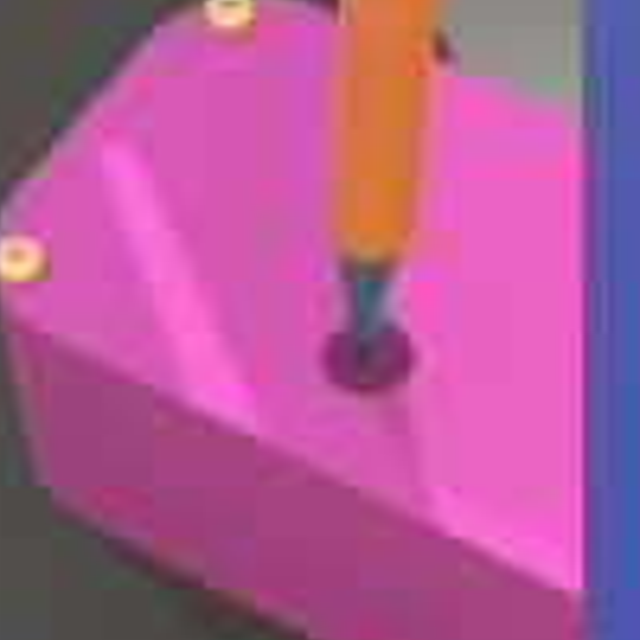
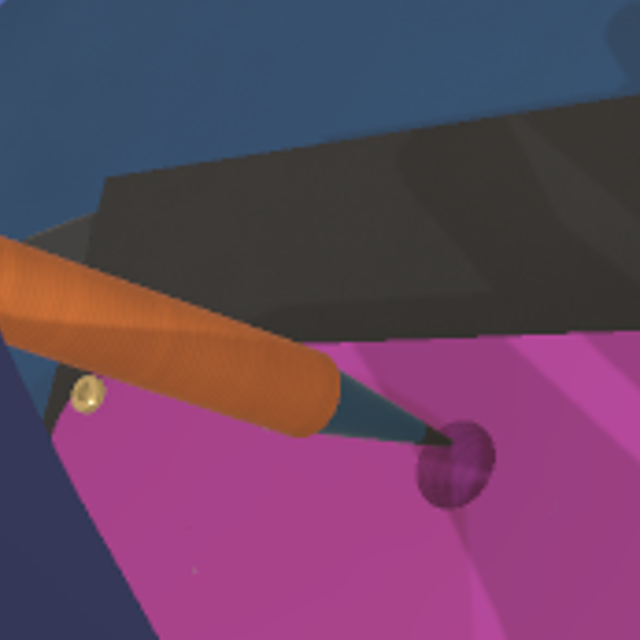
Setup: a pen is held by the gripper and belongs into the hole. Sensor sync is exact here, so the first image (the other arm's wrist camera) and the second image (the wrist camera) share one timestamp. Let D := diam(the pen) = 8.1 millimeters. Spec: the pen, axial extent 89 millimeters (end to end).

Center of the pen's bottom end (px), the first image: [358, 362]
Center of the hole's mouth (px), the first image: [367, 357]
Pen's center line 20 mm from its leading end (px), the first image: [370, 218]
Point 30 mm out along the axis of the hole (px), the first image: [354, 149]
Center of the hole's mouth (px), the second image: [454, 464]
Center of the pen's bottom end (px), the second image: [449, 443]
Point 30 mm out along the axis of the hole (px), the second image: [239, 355]
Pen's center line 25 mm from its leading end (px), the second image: [257, 377]
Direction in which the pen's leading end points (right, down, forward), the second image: [0.82, 0.27, 0.50]
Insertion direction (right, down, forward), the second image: [0.77, 0.37, 0.52]
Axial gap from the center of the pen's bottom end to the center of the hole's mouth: 1 mm
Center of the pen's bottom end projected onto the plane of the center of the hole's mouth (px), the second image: [457, 447]
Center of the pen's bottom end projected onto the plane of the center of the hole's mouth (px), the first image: [358, 370]
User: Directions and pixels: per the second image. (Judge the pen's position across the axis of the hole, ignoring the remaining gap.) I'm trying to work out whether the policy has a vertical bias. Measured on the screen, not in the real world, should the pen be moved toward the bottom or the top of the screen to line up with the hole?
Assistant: Bottom
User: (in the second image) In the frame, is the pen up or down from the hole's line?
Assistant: It's up from the line in the frame.
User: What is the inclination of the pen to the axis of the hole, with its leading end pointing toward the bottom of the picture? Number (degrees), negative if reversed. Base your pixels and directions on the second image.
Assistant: -6.0
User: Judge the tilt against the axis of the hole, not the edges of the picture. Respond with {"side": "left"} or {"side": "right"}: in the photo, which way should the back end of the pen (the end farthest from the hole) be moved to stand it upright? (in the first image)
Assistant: {"side": "left"}
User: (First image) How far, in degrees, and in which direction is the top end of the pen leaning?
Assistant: 5.5° to the right
